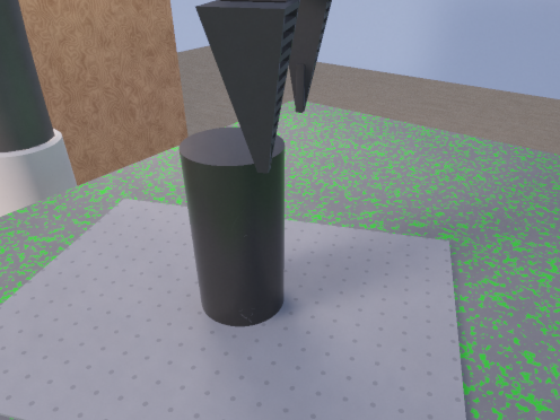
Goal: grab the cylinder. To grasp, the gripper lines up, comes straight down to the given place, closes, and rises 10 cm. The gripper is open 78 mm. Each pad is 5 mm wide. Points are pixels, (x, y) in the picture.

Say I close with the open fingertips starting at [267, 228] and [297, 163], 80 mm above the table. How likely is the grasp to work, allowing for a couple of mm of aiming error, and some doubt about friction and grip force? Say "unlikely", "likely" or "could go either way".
unlikely
